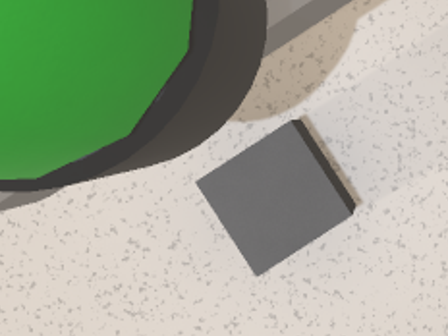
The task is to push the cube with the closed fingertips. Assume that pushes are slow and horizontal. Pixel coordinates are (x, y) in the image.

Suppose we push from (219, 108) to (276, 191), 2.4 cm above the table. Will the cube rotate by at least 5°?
No

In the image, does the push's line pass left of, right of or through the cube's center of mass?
Through it
